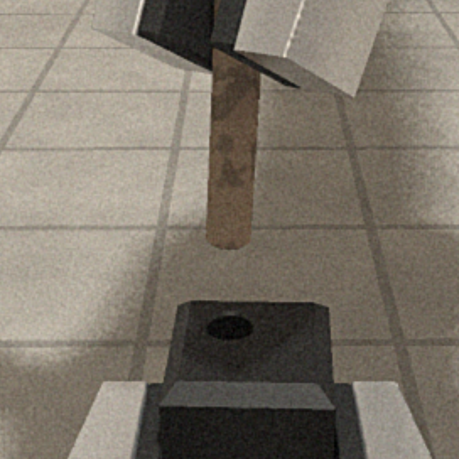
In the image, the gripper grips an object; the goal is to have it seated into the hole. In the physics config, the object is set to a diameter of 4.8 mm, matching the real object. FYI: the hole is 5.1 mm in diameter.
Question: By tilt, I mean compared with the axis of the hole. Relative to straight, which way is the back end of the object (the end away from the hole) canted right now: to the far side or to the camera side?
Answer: Camera side
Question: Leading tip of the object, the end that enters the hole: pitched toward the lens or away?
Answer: Away
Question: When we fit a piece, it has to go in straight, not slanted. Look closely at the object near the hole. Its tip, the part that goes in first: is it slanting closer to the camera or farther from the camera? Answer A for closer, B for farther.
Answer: B
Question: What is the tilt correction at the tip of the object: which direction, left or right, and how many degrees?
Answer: Right, 3°
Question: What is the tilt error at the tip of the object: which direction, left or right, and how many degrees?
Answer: Left, 3°
